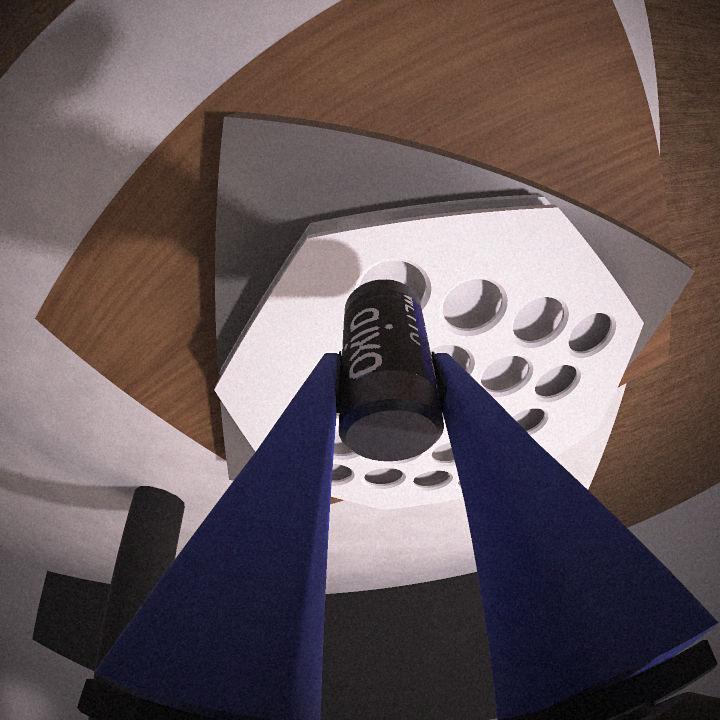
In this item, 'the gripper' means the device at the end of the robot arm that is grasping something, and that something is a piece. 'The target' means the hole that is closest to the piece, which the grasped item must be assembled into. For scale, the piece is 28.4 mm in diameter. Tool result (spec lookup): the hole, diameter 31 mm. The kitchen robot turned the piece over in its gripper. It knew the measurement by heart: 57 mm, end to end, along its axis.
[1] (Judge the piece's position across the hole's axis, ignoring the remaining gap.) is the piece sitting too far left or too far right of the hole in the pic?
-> too far left
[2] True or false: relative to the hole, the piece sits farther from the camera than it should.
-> False
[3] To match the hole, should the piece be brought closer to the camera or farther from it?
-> Farther
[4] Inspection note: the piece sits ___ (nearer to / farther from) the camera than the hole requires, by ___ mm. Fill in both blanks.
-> Nearer to, 12.2 mm
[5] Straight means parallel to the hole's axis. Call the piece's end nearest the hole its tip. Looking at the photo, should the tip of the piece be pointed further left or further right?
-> It should be pointed further left.
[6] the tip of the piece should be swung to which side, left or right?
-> left
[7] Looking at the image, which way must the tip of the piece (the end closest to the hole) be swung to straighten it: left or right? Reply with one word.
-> left
